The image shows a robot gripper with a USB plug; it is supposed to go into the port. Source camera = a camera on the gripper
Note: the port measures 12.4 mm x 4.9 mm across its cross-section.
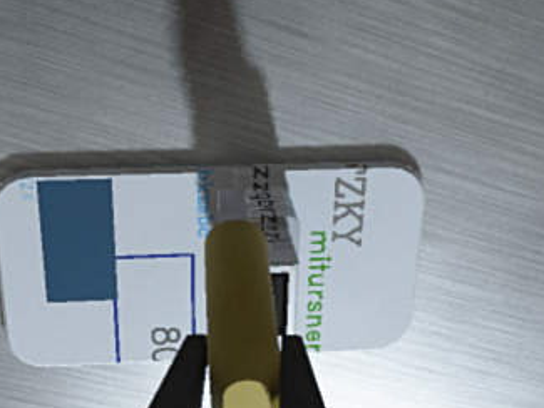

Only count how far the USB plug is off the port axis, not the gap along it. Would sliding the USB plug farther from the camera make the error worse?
No
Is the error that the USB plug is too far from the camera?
No
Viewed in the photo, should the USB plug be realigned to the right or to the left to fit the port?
Right
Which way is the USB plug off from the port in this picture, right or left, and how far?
Left, 3.3 mm
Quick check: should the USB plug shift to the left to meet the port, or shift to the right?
It should shift to the right.
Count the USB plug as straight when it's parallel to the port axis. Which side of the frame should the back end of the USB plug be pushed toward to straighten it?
Right
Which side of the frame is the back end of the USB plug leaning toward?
Left
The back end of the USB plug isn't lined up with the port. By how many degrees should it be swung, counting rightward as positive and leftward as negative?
+4.3°
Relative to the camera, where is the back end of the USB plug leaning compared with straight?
Away from the camera
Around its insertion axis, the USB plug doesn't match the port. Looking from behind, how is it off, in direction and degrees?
Counter-clockwise by 2.6°
